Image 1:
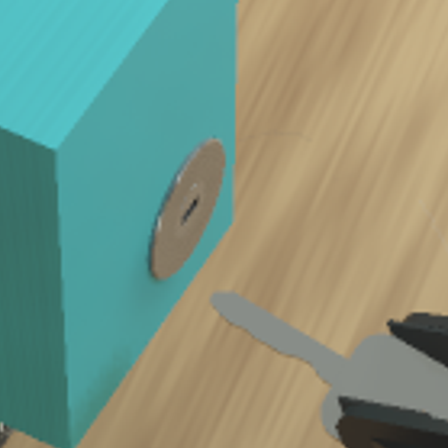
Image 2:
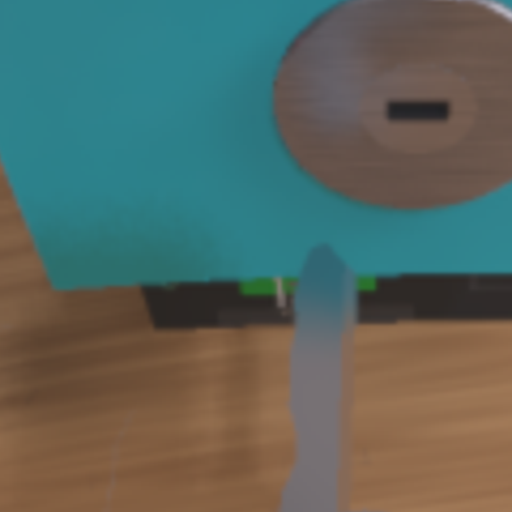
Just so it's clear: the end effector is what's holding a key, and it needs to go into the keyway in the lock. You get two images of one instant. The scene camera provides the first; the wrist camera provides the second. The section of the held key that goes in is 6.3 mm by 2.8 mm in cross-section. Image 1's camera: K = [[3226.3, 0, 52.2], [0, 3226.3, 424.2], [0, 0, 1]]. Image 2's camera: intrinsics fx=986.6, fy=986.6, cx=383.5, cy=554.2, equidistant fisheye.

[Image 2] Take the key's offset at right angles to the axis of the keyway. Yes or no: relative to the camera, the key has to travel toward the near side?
Yes

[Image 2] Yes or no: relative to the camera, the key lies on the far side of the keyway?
Yes

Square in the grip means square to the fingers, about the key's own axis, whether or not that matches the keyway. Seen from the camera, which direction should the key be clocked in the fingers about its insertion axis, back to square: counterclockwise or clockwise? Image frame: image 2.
clockwise

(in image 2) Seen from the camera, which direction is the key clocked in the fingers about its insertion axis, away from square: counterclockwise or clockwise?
counterclockwise

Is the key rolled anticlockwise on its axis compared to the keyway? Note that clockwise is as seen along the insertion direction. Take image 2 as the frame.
Yes

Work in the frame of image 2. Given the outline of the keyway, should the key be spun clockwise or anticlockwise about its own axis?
Clockwise

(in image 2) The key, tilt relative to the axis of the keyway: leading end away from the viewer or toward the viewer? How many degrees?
10.3° toward

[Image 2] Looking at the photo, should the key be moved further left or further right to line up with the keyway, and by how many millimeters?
Further right, 10 mm

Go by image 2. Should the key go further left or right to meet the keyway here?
right

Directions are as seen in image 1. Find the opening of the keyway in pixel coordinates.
(189, 210)

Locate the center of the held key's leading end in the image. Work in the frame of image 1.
(211, 297)

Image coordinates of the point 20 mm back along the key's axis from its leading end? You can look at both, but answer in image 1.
(296, 348)

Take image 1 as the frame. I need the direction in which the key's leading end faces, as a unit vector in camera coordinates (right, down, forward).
[-0.84, -0.51, 0.18]

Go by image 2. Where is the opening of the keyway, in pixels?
(418, 110)

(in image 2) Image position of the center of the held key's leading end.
(324, 251)

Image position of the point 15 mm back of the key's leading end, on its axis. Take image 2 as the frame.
(319, 377)

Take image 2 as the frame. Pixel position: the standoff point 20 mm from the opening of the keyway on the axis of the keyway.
(426, 244)

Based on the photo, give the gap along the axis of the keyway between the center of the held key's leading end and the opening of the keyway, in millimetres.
11

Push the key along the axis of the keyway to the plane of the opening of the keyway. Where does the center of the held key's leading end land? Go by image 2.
(327, 184)

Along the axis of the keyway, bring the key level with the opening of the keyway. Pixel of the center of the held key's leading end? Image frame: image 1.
(165, 277)

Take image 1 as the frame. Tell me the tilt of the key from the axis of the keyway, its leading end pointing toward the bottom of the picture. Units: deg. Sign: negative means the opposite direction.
-7.2

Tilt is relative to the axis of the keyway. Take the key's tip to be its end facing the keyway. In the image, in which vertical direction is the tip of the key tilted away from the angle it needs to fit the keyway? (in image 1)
Up

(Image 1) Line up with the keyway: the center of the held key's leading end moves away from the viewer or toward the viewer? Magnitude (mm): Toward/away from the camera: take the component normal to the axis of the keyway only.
3 mm toward

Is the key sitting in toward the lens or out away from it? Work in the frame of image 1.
out
